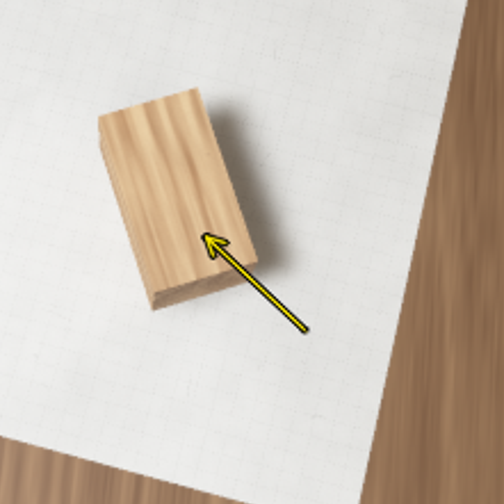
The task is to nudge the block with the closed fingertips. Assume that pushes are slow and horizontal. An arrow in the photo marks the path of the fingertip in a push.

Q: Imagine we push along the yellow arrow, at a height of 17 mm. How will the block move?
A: It slides along with almost no turn.
